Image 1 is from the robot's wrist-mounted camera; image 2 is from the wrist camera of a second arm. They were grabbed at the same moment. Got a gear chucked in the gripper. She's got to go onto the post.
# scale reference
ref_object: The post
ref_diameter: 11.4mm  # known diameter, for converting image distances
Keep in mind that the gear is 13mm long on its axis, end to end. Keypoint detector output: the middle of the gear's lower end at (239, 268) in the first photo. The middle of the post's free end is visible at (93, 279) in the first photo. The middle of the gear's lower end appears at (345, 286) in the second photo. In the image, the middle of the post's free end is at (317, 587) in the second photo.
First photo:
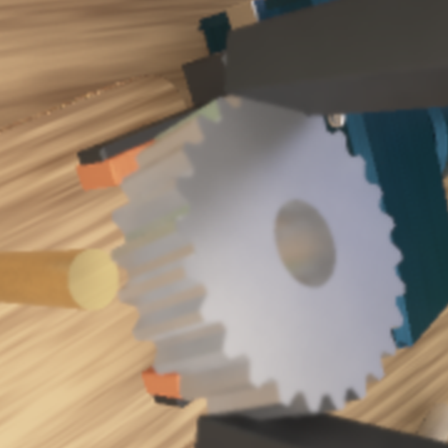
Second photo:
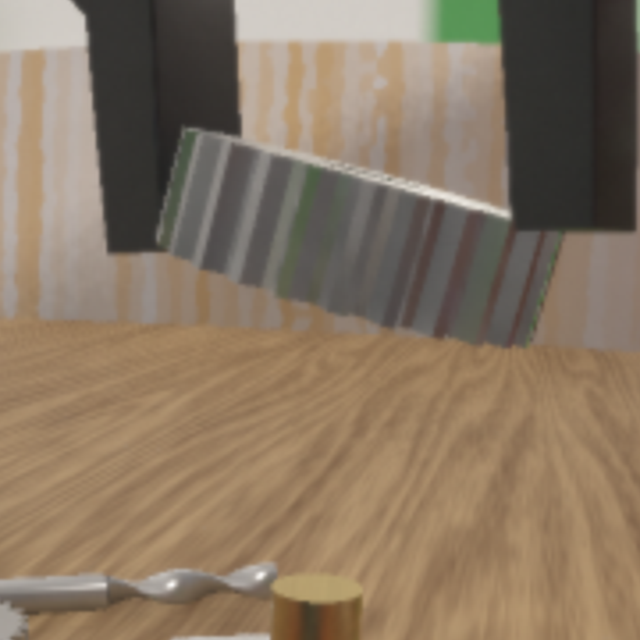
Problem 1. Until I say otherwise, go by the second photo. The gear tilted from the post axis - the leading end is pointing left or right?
left
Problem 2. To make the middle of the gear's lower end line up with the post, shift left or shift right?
left
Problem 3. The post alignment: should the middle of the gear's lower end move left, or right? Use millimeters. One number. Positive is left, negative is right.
2
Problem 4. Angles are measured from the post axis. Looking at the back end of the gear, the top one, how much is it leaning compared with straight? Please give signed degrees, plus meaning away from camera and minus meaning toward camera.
-5°
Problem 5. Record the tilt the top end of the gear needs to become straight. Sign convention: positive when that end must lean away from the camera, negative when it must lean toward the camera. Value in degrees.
5°
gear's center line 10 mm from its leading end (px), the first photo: (288, 249)
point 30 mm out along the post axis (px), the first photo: (206, 281)
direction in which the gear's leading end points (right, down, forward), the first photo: [-0.53, 0.32, 0.79]
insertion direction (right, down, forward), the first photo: [-0.56, 0.08, 0.83]
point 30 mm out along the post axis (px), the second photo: (327, 344)
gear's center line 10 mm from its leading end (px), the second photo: (367, 203)
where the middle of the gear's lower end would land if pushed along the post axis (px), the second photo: (331, 590)
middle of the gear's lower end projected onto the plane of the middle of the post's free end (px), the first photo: (93, 268)
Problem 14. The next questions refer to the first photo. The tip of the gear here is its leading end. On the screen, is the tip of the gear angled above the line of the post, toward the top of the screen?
No
